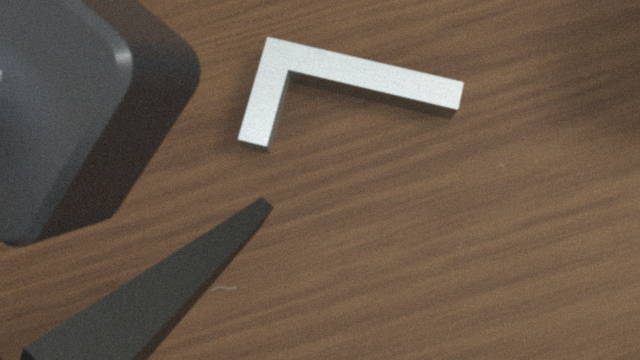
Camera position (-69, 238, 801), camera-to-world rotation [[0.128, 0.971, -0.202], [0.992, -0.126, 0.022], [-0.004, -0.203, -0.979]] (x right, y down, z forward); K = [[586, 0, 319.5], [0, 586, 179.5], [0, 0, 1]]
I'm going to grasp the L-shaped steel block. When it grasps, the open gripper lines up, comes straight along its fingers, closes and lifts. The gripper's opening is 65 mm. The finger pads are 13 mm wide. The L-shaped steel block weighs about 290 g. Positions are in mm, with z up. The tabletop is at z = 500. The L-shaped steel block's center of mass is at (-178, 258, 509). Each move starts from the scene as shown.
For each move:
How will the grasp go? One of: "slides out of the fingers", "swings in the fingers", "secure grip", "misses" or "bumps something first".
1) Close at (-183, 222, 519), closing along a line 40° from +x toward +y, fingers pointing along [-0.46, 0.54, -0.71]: slides out of the fingers
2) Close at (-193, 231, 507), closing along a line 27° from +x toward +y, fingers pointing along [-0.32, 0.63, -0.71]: secure grip
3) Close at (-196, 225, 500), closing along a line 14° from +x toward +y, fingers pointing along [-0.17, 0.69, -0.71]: bumps something first
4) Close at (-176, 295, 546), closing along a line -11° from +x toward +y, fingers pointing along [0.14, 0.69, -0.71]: misses
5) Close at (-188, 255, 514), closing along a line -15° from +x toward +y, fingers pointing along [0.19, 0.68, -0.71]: secure grip
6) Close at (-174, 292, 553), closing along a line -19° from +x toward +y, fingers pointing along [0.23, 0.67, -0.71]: misses
